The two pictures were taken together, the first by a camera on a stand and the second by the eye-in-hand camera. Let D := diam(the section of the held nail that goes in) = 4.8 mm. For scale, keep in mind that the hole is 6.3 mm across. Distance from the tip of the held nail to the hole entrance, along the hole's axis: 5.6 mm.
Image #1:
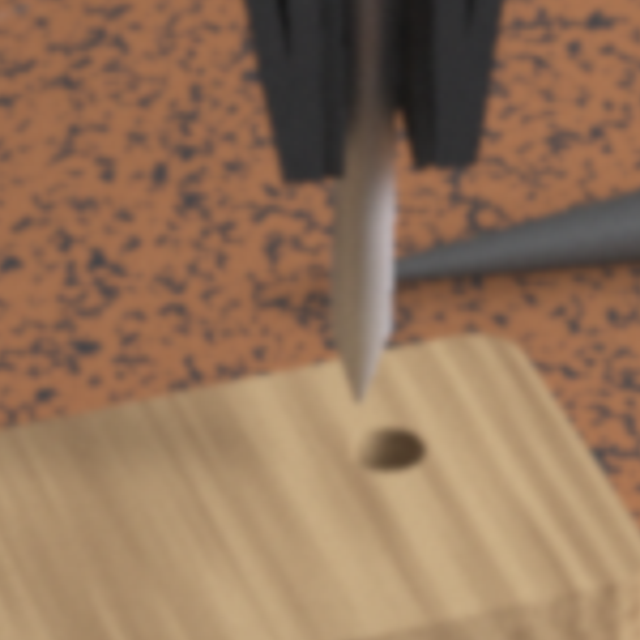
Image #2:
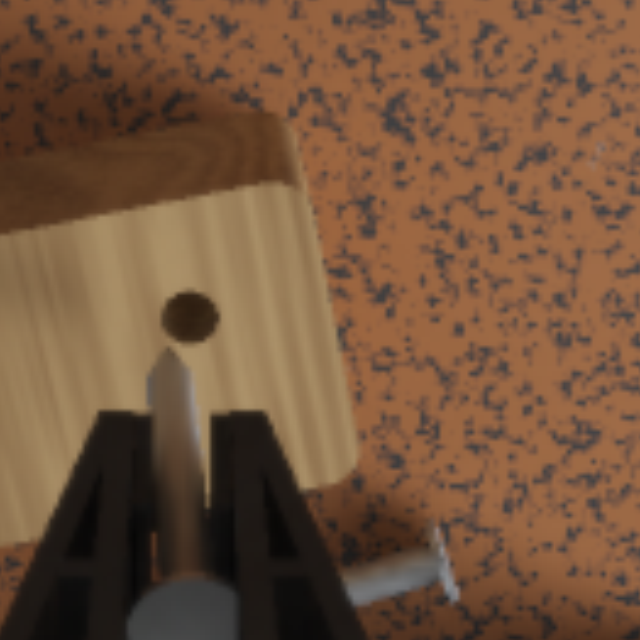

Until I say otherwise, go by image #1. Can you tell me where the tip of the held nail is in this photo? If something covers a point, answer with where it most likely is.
(358, 401)

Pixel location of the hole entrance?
(387, 450)

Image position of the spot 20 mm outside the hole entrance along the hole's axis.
(386, 241)

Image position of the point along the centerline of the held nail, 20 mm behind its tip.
(363, 191)

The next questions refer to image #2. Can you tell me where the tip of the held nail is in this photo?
(167, 348)

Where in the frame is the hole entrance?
(189, 318)

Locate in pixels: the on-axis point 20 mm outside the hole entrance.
(194, 407)

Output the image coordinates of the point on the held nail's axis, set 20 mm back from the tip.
(175, 447)

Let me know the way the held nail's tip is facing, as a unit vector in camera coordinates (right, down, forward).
[-0.03, -0.33, 0.94]

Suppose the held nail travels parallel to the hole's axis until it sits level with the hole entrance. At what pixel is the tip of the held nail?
(166, 325)

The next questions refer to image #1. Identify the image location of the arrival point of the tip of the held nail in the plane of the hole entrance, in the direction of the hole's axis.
(358, 458)

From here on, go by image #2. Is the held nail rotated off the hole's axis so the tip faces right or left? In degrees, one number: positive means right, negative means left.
-1.5

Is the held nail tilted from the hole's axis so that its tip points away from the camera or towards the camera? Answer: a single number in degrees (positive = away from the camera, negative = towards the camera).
-0.9
